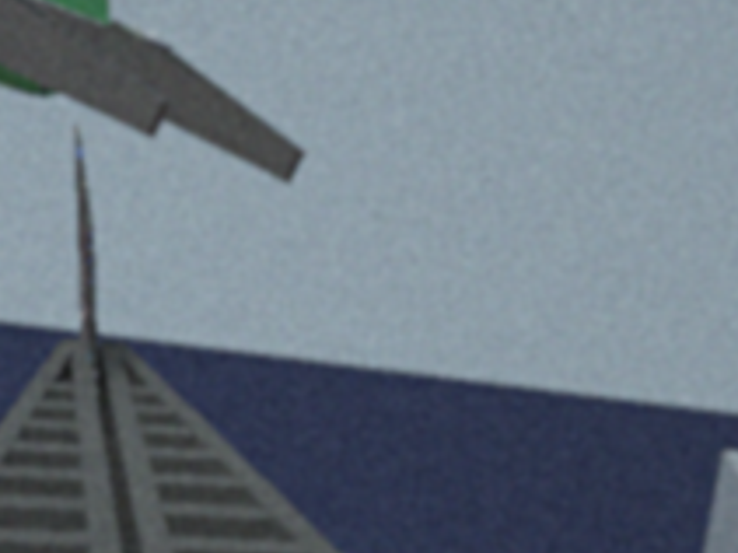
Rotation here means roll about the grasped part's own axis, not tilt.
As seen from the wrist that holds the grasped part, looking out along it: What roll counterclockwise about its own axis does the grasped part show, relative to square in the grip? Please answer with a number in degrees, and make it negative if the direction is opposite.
5
